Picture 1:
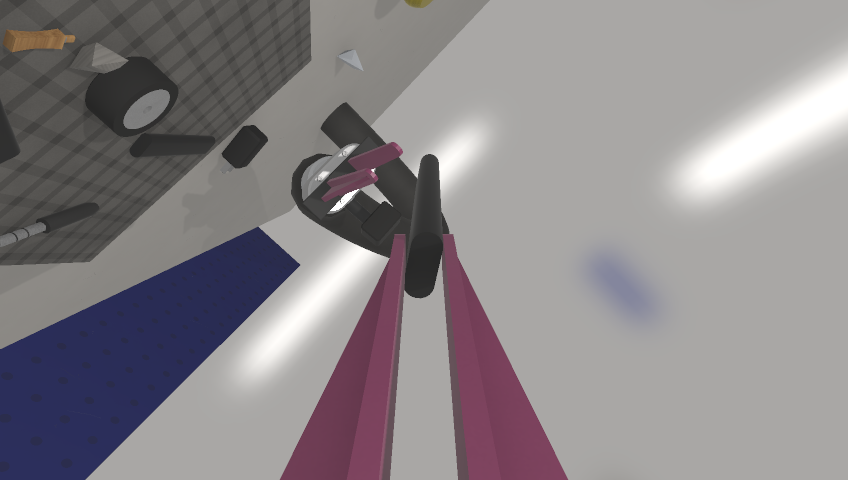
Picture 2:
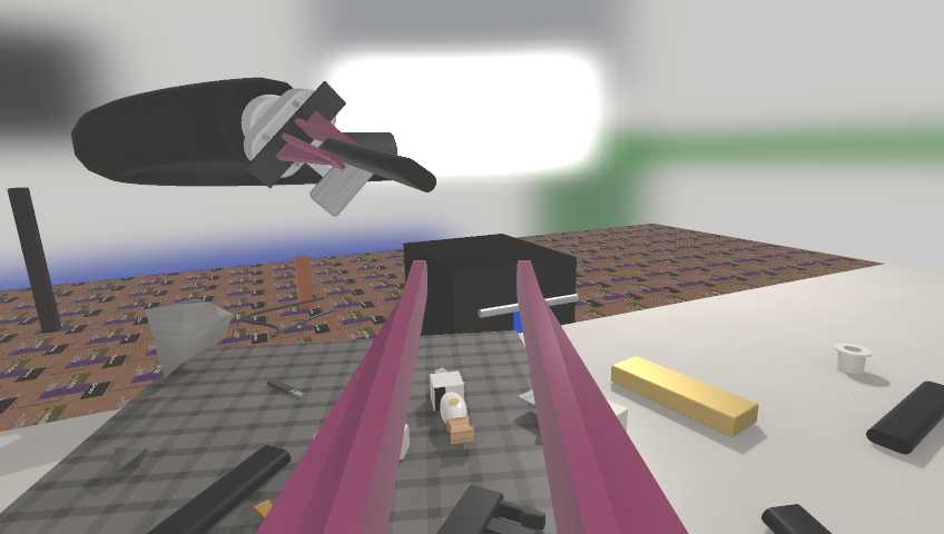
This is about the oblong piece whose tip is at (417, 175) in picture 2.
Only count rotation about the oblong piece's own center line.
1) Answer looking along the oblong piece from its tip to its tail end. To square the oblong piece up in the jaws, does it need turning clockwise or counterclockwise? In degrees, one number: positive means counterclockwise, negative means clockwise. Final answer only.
-11
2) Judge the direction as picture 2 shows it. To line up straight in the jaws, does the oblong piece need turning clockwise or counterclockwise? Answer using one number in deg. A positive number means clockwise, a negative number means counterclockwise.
11
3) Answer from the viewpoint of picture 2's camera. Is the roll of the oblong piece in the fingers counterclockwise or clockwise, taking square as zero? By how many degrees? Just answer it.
11 degrees counterclockwise
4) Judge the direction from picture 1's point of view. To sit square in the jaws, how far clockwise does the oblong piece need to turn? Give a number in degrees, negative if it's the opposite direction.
-11
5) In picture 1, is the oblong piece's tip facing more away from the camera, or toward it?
away
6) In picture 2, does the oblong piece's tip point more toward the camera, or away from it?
toward
